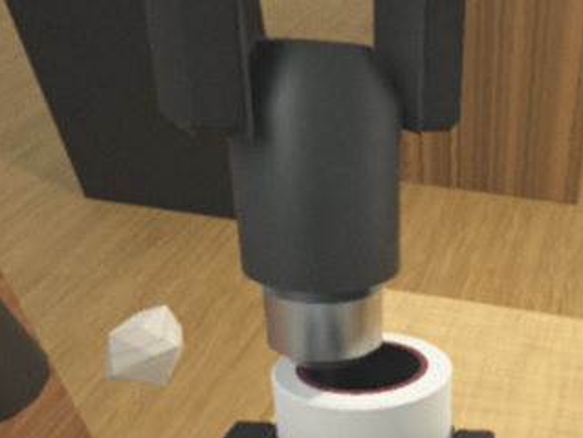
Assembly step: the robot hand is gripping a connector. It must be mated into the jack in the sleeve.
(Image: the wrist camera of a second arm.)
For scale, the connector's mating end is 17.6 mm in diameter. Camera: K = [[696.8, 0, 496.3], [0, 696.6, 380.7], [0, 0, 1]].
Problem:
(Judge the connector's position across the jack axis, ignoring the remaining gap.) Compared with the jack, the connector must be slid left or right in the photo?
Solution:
Right
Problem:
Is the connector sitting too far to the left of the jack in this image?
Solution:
Yes
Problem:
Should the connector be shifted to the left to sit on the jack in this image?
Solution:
No
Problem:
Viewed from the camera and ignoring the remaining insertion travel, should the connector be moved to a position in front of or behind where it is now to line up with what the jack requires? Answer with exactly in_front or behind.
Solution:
in_front
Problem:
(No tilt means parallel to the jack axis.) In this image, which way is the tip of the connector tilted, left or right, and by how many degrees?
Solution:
Left, 2 degrees
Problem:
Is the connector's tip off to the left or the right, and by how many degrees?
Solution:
The left, 2°
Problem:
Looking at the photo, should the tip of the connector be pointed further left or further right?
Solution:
It should be pointed further right.
